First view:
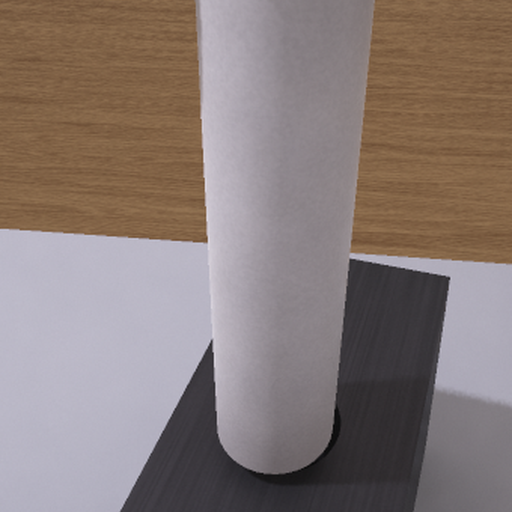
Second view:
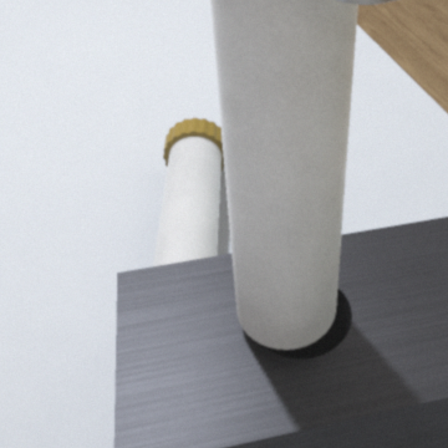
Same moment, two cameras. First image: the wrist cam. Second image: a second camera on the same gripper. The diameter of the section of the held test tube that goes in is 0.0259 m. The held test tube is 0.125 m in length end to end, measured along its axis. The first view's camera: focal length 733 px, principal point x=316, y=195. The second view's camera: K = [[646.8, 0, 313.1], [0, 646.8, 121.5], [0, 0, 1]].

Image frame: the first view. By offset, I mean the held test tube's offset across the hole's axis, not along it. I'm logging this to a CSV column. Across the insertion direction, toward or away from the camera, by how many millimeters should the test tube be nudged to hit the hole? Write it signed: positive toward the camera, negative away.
-3.4

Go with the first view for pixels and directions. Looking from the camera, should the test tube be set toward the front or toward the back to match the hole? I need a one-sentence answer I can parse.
It should be set toward the back.

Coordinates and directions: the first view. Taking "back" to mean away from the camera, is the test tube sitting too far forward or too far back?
too far forward

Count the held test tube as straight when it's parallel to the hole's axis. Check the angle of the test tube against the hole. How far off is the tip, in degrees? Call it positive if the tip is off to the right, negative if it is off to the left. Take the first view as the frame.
-2.7°

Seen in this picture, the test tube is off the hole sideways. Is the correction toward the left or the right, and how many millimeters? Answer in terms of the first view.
Toward the right, 1.9 mm

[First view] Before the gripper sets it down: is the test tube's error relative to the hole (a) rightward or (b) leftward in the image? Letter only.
b
